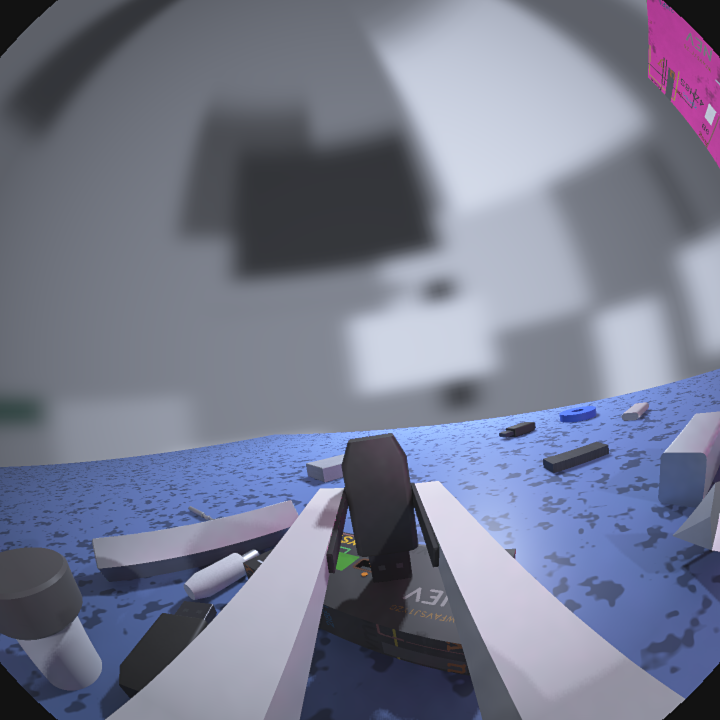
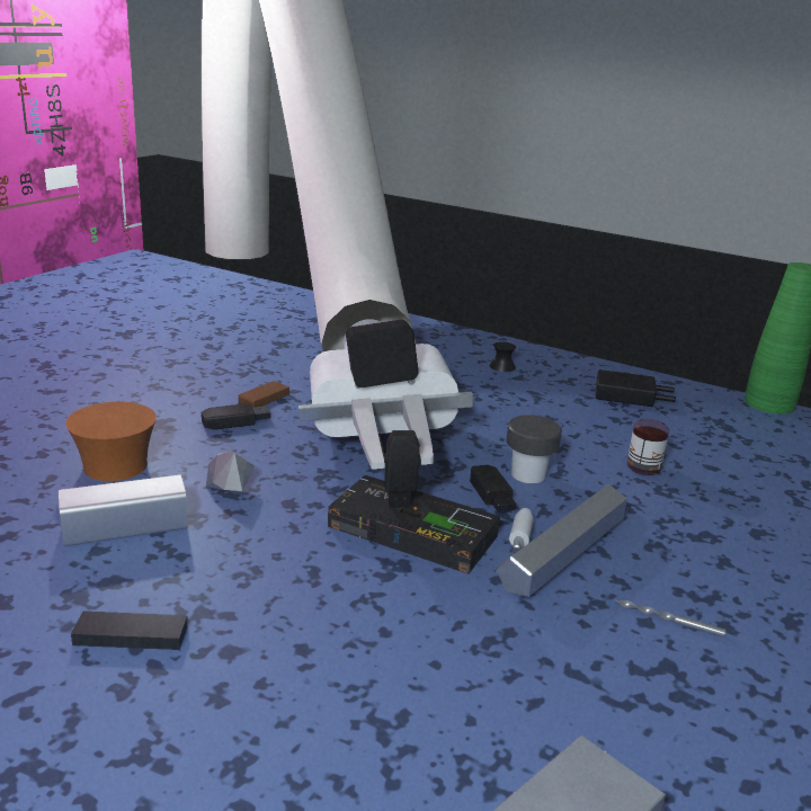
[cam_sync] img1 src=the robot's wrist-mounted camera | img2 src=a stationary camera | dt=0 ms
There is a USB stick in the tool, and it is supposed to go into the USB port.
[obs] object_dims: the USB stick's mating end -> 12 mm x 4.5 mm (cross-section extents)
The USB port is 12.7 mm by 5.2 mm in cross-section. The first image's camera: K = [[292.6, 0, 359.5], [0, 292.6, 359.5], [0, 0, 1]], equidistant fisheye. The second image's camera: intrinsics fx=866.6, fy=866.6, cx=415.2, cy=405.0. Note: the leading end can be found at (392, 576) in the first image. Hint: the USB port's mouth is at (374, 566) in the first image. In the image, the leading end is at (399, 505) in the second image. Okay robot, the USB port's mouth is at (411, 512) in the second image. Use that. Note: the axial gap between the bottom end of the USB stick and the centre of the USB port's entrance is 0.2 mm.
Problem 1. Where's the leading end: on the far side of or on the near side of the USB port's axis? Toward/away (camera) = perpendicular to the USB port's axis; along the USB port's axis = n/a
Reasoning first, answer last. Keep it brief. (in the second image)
The second image: leading end at (399, 505), USB port at (411, 512)
The first image: leading end at (392, 576), USB port at (374, 566)
Let g be the gap along the axis, d the offset away from the second image's camera, and s the offset to the right in the second image
s ≈ -7.0 mm
In the second image it looks 3.8 mm out along the axis: 0.85 g + 0.53 d = 3.8
In the first image it looks -4.5 mm out along the axis: 0.84 g - 0.53 d + 0.14 s = -4.5
Solving: g = 0.2 mm, d = 6.9 mm
Final answer: far side
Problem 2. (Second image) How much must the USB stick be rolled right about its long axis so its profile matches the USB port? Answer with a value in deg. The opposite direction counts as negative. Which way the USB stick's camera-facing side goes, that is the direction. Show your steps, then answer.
Across its leading end, its midline runs from (388, 505) to (409, 505)
Matched to the USB port, that would run from (389, 502) to (408, 508)
So it's rolled about 34° right
Final answer: -34
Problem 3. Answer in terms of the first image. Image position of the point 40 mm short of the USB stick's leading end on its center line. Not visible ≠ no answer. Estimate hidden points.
(374, 459)
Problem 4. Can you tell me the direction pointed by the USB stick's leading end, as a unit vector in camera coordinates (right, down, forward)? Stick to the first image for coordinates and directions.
[0.15, 0.98, -0.13]
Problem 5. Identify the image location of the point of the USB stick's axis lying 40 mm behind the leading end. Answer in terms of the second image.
(403, 443)
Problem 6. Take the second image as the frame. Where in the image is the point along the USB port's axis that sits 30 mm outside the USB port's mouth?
(414, 466)
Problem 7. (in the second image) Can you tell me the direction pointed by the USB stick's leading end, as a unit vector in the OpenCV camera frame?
[-0.06, 0.91, 0.42]
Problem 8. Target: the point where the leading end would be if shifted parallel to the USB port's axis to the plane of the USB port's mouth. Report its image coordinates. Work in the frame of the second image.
(399, 505)
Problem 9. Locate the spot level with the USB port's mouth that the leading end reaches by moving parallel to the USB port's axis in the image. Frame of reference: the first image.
(392, 577)
